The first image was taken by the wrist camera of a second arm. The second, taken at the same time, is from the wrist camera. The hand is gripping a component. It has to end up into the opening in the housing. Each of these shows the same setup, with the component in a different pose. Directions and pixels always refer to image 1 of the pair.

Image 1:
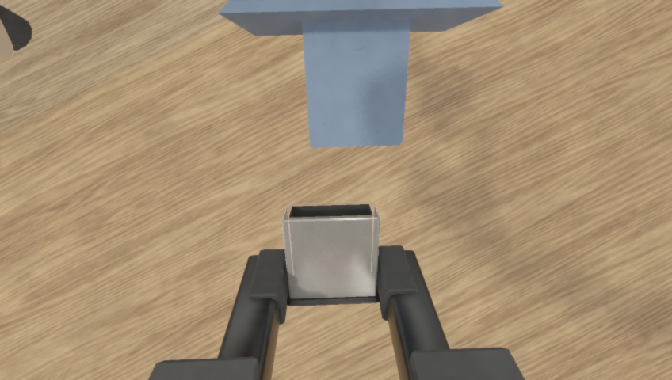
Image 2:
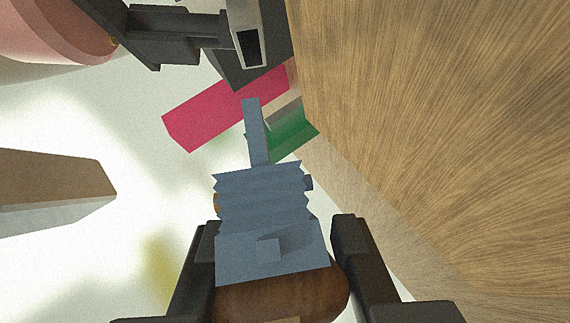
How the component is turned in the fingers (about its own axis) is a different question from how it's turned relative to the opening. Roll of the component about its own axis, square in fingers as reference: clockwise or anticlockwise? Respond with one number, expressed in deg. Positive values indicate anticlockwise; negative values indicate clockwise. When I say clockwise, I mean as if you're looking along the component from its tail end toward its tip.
0

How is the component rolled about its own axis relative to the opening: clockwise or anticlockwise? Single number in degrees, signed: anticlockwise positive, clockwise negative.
0

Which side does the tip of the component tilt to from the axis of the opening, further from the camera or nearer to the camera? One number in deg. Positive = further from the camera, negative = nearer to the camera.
1

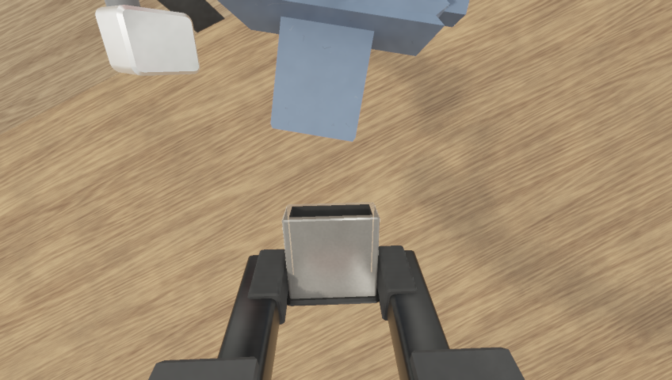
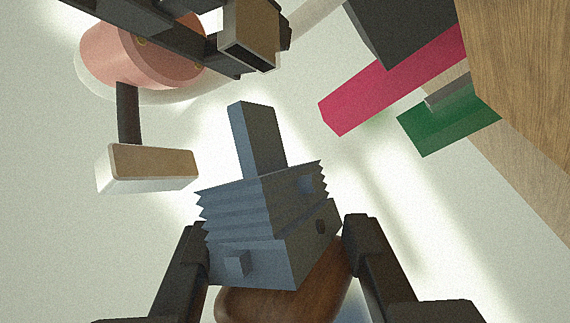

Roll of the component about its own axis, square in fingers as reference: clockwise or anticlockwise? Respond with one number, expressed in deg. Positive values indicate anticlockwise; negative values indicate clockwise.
30

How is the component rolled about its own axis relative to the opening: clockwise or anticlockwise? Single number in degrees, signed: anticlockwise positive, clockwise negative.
-6

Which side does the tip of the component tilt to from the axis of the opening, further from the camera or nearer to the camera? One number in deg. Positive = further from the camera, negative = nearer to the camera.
-6

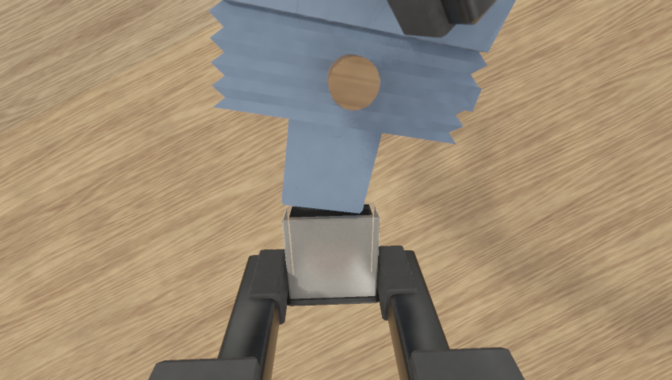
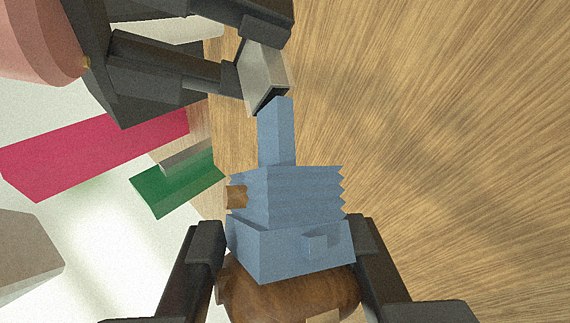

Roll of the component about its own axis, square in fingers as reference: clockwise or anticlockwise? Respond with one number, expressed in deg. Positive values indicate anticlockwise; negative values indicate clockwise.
-24

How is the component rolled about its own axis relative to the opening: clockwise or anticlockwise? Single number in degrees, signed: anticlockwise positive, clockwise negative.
2

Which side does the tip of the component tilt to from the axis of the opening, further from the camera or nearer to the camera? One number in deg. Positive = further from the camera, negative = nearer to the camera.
7

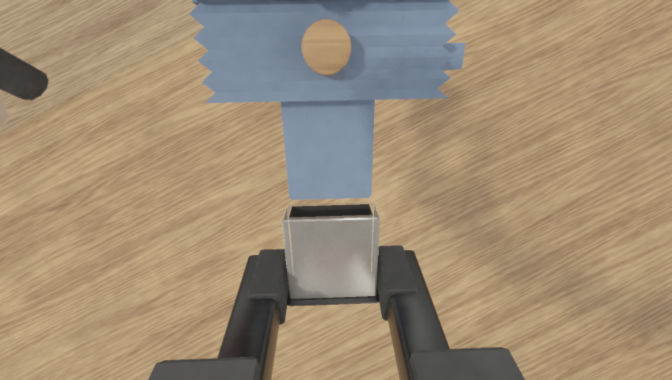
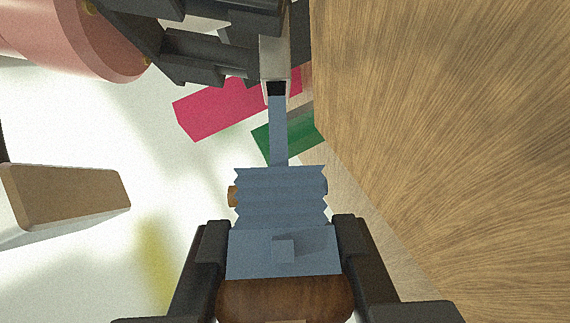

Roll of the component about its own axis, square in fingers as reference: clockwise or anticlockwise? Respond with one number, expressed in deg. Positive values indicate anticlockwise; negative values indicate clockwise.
0

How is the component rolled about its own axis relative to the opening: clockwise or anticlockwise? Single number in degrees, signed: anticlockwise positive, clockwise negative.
0

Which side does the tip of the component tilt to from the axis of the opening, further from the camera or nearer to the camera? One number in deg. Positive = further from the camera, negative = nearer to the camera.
0

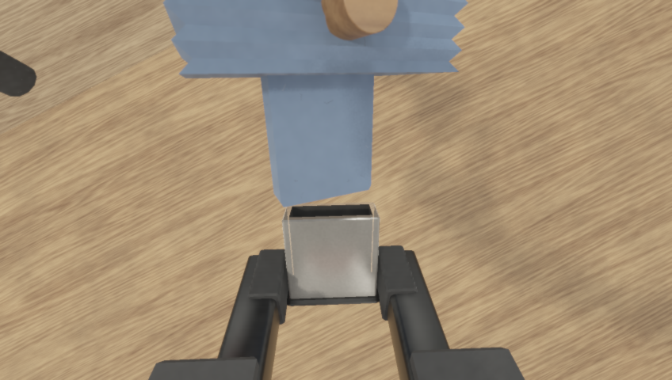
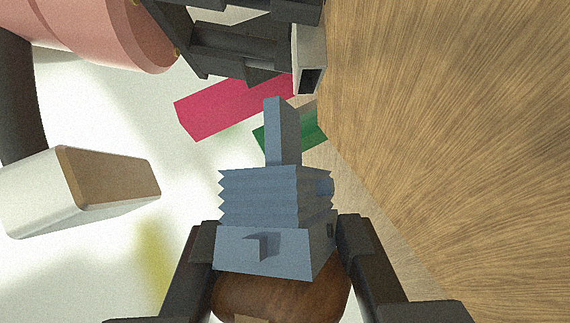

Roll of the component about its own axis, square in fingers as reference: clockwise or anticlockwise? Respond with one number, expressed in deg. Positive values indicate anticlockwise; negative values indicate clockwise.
24

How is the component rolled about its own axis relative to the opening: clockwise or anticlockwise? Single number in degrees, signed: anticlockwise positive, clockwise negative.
24

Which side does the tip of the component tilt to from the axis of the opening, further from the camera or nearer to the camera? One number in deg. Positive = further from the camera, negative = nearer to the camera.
0

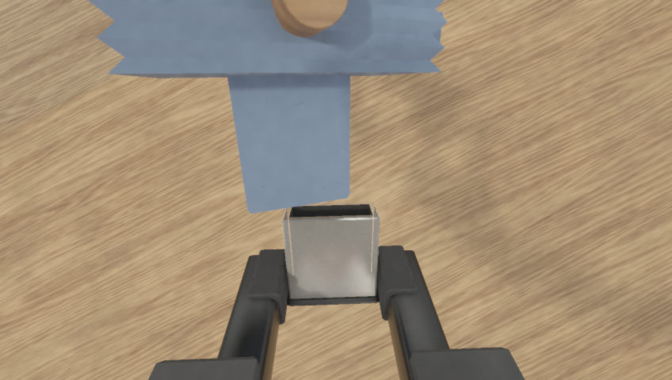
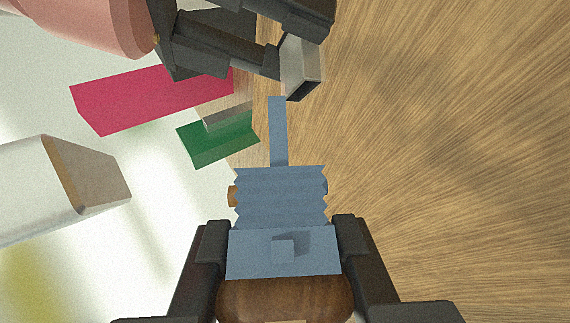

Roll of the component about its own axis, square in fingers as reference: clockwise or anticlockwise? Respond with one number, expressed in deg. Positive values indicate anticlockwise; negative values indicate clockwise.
0

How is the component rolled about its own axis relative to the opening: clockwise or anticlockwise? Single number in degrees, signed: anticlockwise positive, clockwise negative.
18

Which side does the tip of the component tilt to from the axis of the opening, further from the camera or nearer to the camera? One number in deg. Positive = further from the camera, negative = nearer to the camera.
0
